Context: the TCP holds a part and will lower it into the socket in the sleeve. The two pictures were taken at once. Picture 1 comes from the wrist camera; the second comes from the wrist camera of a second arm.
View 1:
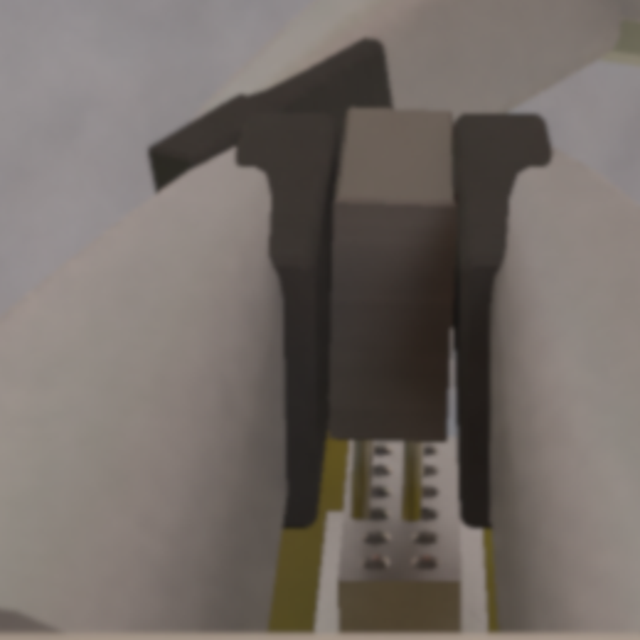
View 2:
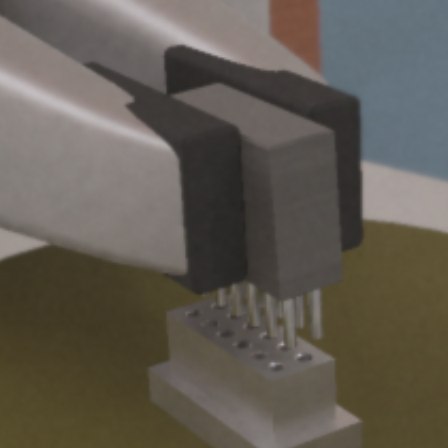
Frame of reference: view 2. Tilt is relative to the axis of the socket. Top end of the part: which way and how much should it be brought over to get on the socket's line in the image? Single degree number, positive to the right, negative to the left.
2°
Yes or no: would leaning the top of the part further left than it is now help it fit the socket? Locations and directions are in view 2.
no
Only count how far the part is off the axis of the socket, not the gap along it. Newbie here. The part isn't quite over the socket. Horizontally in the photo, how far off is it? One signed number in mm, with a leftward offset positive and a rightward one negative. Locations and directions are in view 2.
-2 mm
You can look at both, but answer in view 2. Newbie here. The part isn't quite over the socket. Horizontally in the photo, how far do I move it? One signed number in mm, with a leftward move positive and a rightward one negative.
+2 mm
